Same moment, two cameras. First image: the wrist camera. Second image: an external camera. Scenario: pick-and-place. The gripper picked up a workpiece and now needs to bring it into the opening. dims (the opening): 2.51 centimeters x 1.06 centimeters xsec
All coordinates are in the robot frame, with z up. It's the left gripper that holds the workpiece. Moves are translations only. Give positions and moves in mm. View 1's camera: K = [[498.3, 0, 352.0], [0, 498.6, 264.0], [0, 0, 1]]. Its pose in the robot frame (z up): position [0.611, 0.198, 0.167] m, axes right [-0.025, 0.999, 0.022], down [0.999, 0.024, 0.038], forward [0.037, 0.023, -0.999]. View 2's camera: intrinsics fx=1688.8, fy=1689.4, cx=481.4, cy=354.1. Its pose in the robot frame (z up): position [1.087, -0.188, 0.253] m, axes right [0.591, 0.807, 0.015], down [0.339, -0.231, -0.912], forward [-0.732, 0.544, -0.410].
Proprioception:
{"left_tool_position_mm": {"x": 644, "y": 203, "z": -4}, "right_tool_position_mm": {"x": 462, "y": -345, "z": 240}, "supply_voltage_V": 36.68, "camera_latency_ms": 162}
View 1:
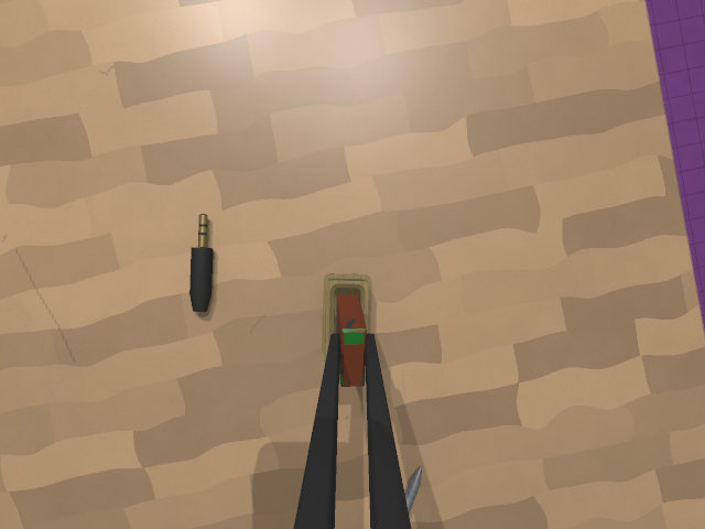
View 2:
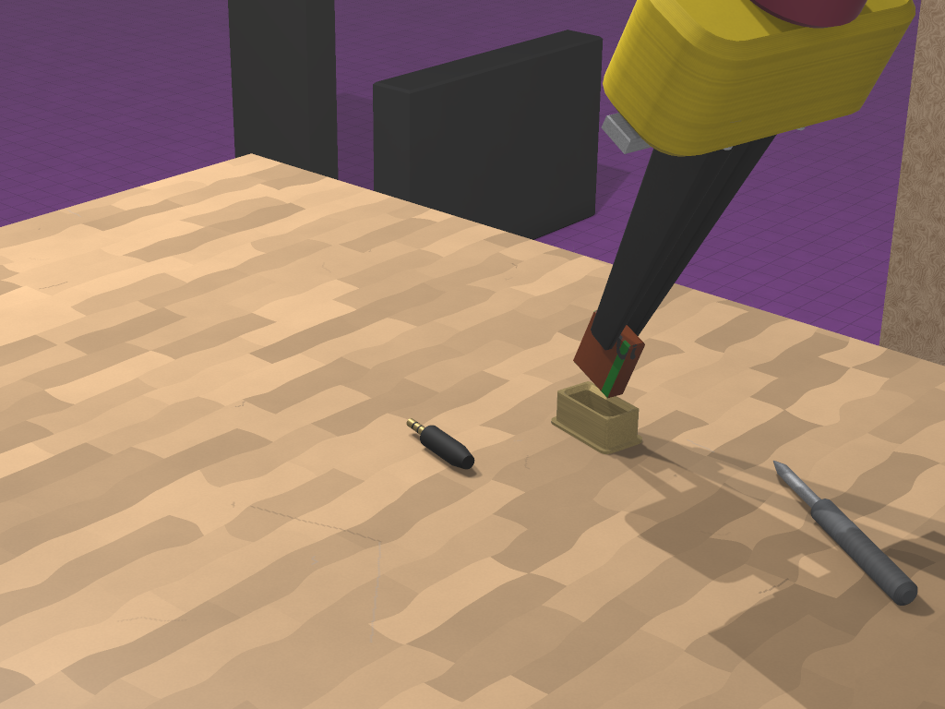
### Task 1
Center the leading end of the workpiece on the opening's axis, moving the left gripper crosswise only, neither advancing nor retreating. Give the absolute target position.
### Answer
{"x": 645, "y": 203, "z": -4}
